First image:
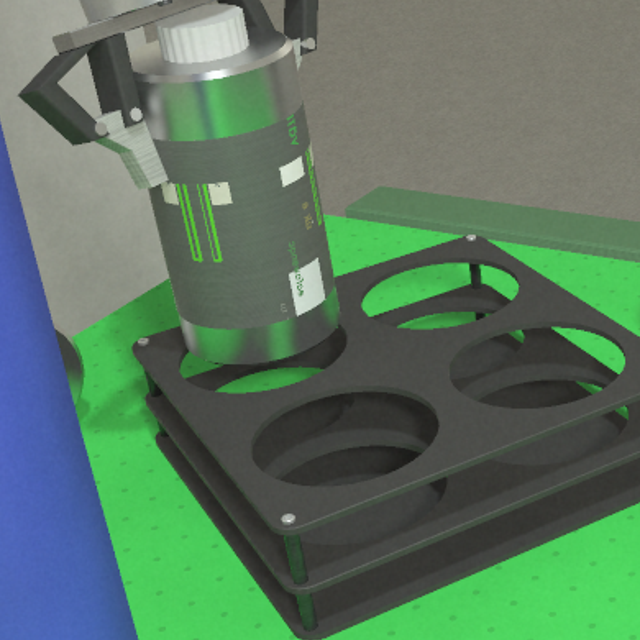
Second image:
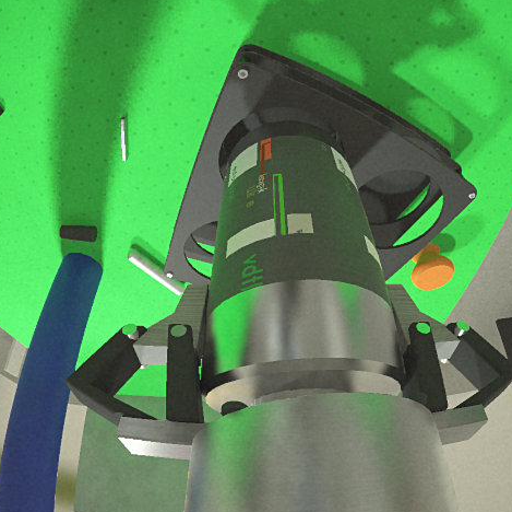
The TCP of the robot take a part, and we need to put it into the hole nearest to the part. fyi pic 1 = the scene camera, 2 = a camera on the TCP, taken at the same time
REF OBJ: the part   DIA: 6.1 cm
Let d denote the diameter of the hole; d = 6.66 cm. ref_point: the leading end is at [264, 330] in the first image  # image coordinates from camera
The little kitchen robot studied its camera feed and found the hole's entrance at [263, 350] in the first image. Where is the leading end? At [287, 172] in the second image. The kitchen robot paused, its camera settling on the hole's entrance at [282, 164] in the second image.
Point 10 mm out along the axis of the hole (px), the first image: [258, 327]
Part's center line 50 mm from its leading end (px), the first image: [239, 213]
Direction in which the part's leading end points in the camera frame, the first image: [0.09, 0.87, 0.49]
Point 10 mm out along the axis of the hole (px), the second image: [283, 175]
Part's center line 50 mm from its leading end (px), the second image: [293, 244]
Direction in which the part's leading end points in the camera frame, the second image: [0.00, -0.81, 0.58]
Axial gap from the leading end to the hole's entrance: 7.5 mm
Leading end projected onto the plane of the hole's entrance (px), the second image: [286, 164]
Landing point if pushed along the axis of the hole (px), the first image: [267, 347]
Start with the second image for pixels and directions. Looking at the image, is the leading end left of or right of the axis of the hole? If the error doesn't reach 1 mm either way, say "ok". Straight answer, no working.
Right
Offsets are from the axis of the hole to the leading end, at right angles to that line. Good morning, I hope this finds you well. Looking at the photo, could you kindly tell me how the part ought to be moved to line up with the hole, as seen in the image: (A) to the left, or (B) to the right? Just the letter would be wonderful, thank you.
A
